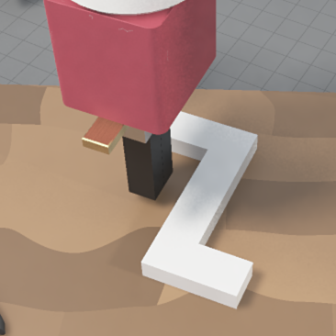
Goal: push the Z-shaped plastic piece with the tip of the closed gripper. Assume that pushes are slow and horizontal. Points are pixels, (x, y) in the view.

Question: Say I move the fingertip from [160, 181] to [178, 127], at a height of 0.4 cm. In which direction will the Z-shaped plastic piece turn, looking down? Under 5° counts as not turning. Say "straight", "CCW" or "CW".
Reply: CW
